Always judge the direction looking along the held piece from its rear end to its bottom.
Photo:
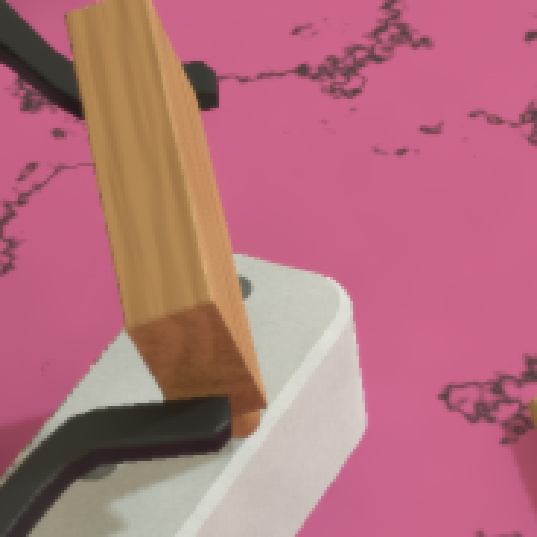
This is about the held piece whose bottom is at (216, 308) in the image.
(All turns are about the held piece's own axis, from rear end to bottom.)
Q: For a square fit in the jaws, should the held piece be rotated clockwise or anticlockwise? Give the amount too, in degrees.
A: 7° clockwise
